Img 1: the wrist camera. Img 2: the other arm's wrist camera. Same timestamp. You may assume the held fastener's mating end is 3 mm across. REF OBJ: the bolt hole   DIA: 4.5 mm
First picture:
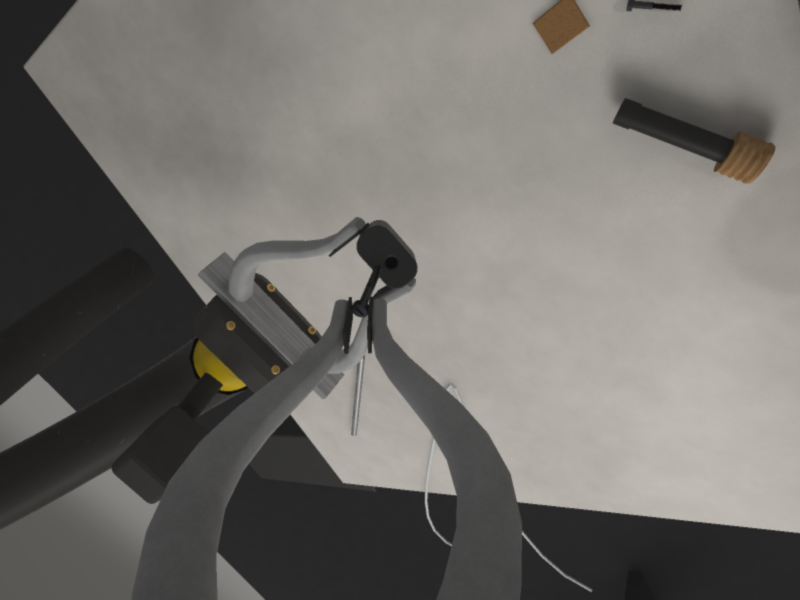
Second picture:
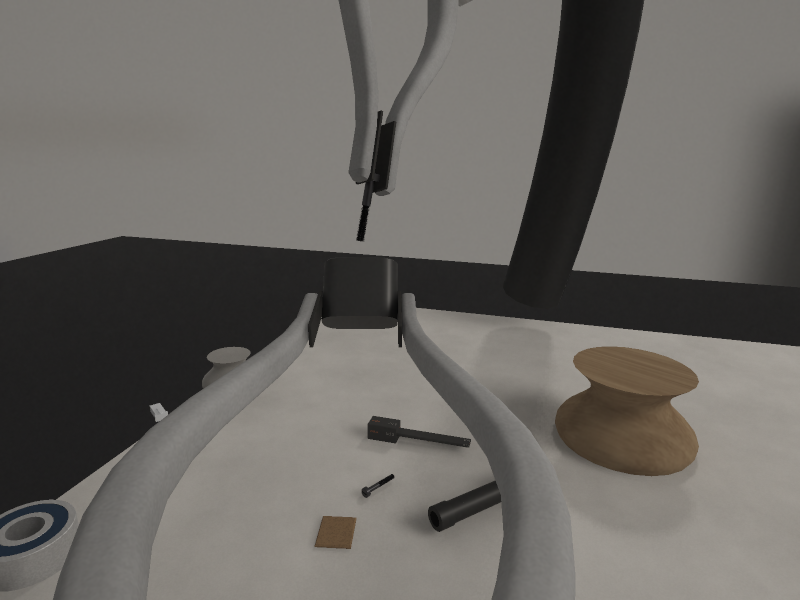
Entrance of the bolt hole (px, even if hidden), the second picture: x=368, y=265
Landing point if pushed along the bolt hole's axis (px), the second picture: x=359, y=261
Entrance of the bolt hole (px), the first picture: x=391, y=263
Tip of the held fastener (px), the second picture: x=360, y=240
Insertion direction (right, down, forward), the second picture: [0.00, 0.94, -0.33]
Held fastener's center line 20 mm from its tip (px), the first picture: x=361, y=306
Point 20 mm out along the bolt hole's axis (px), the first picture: x=391, y=274
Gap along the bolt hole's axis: 7.5 mm
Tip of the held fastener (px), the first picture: x=378, y=267
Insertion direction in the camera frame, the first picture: [-0.02, -0.25, 0.97]
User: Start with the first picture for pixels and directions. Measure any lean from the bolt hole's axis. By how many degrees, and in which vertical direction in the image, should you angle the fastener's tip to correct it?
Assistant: 28.0° down
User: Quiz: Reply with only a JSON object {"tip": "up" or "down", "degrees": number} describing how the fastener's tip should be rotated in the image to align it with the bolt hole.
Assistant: {"tip": "down", "degrees": 28.0}
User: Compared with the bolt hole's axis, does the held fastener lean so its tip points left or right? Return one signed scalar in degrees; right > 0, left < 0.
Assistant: +15.2
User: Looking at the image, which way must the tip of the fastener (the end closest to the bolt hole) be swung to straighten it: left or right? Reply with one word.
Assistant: left
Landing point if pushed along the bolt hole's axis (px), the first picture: x=379, y=263
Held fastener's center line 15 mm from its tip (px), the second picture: x=367, y=195
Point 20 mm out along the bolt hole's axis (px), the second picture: x=369, y=212
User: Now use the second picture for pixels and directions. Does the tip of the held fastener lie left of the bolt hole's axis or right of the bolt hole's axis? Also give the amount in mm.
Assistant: Left, 3.0 mm
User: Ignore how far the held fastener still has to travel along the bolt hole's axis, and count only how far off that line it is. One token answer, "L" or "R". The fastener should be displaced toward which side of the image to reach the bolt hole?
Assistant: R
